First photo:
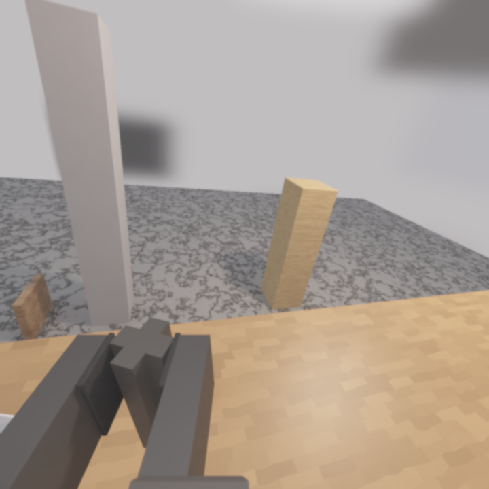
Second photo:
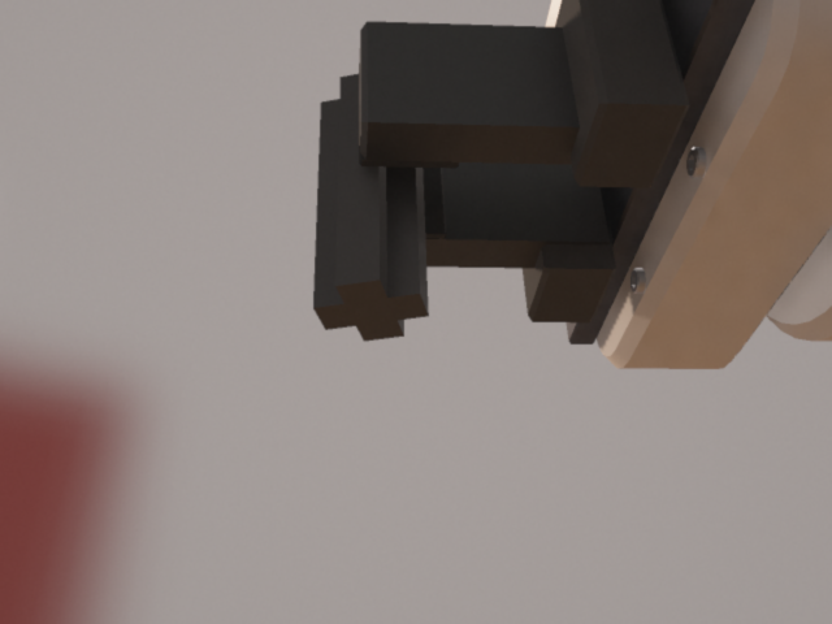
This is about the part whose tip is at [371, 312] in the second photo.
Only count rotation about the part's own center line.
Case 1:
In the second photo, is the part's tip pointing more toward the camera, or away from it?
toward
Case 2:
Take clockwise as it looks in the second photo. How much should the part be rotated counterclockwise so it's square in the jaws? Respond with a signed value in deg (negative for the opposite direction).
-16
